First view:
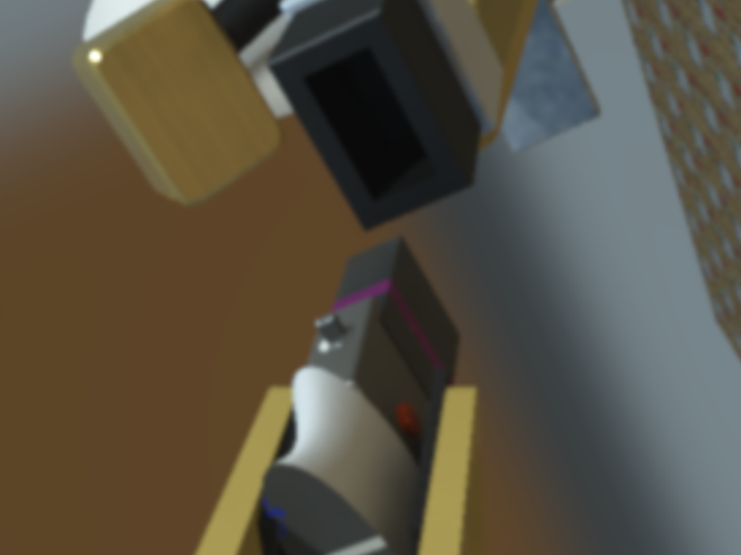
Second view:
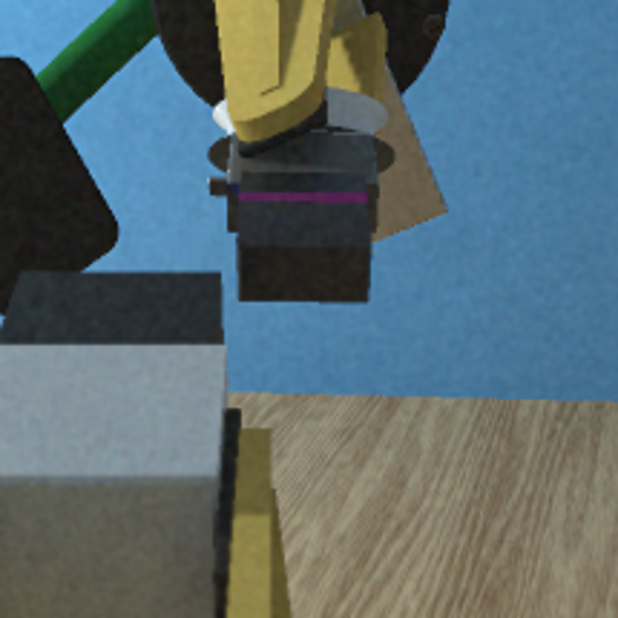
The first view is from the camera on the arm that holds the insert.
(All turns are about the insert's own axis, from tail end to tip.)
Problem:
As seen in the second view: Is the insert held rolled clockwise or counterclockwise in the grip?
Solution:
Clockwise
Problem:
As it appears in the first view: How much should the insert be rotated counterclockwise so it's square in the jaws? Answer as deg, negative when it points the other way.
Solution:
-25.1
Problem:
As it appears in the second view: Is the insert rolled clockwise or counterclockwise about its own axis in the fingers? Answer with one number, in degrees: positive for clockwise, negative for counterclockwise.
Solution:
25.1
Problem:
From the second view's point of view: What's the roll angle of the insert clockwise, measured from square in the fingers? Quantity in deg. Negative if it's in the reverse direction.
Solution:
25.1
